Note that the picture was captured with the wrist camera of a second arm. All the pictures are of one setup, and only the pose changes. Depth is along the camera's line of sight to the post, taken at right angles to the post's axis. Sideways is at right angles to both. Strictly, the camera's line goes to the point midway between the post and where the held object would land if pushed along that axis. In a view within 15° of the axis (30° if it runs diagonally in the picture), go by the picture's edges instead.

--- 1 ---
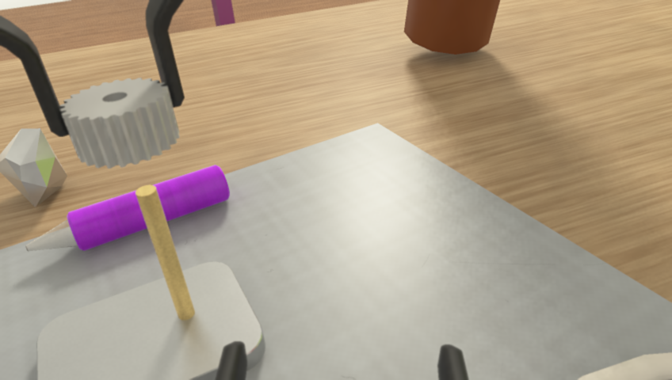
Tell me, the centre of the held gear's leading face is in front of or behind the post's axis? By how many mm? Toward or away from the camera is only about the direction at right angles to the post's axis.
0.0 mm
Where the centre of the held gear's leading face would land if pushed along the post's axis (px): [145, 190]

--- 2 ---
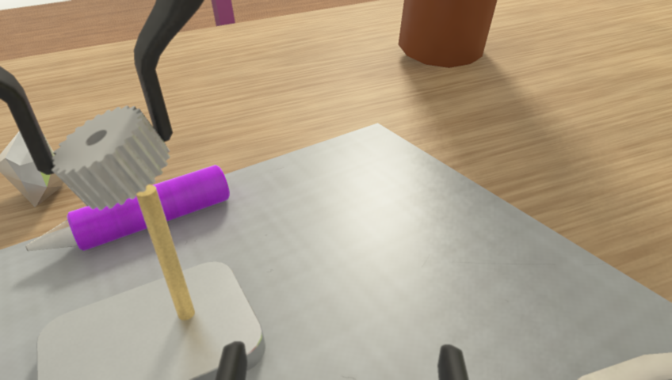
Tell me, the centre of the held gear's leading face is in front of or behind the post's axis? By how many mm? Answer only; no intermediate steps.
0.6 mm in front
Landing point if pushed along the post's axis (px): [134, 195]

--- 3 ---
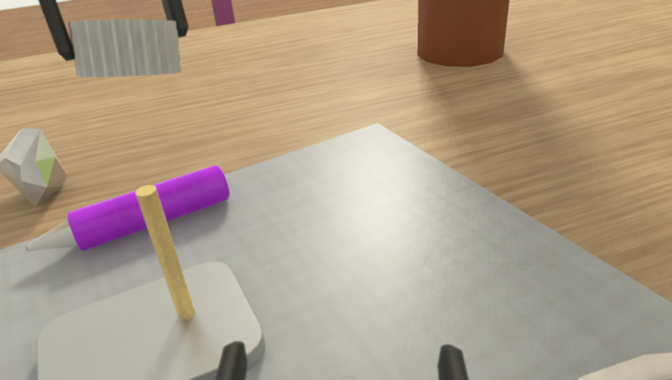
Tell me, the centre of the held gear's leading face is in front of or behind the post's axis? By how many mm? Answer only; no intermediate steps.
7.9 mm behind
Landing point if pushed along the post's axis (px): [160, 171]

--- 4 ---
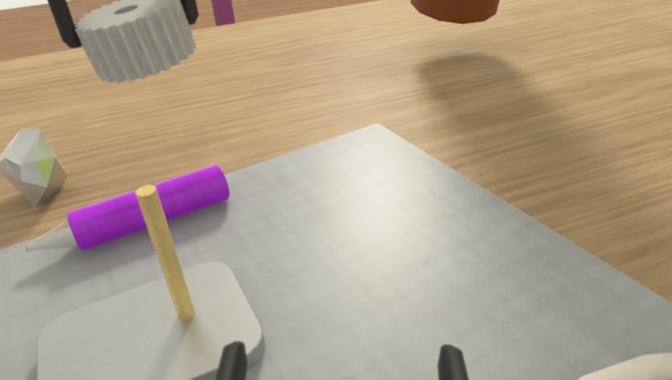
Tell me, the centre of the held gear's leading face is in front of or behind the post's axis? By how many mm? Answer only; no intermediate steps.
5.3 mm behind
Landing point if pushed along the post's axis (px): [179, 171]

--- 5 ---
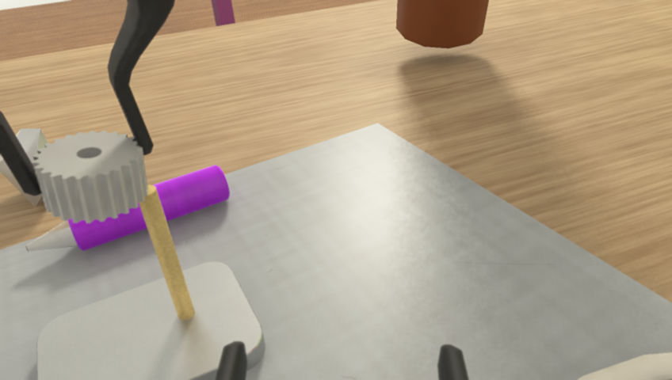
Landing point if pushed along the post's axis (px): [100, 200]

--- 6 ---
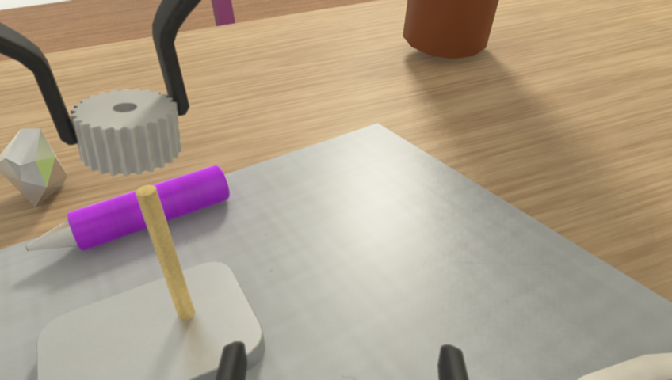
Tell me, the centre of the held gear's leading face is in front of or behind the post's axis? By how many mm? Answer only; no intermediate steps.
3.3 mm behind
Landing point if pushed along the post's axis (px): [143, 184]

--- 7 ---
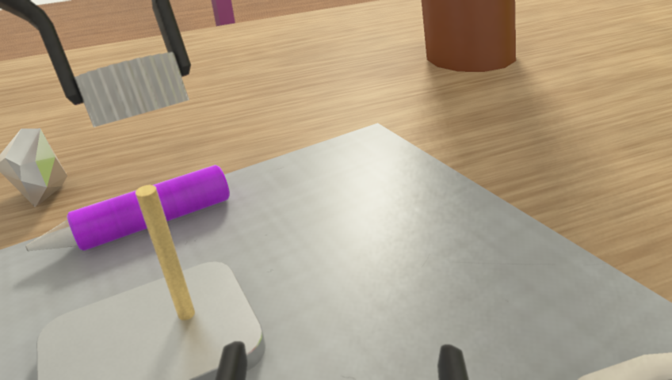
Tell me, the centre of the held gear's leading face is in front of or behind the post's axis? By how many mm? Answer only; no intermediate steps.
5.8 mm behind
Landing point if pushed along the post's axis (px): [161, 174]

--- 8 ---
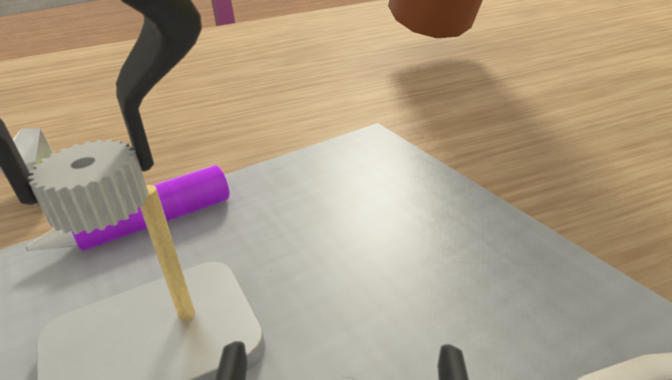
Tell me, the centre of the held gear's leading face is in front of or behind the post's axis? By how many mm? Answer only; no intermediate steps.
0.2 mm in front
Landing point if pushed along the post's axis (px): [99, 205]
